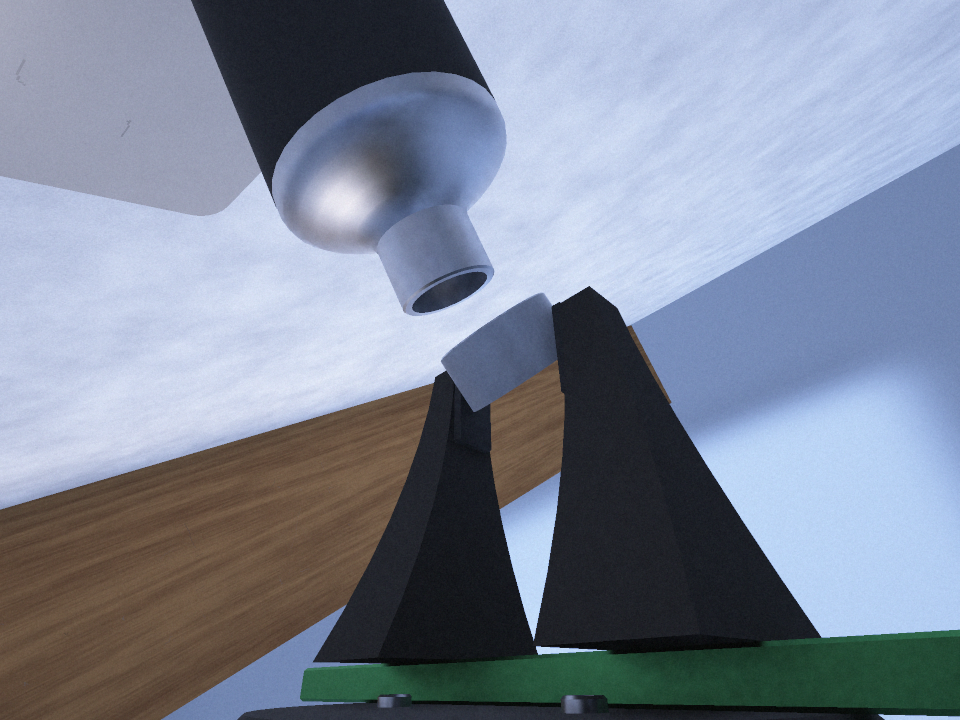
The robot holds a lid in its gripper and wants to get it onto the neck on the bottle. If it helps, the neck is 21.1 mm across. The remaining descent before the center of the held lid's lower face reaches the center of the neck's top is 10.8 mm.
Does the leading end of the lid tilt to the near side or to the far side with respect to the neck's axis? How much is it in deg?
7 deg to the near side

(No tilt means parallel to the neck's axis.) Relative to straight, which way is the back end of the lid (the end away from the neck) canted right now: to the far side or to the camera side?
Far side

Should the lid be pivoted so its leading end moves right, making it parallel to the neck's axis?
yes

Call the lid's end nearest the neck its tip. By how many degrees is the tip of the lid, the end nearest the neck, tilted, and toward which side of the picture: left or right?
8° to the left

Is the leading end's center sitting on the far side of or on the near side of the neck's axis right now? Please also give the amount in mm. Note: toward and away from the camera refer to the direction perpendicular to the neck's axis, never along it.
1.9 mm to the near side
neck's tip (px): (450, 293)
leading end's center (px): (491, 327)
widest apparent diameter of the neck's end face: 96 px
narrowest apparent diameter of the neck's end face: 29 px
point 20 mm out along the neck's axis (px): (489, 378)
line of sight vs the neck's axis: 72 deg
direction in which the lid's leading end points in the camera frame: [-0.55, -0.83, 0.04]
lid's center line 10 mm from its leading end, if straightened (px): (512, 371)
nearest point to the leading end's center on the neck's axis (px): (471, 338)
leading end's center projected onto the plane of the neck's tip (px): (469, 280)
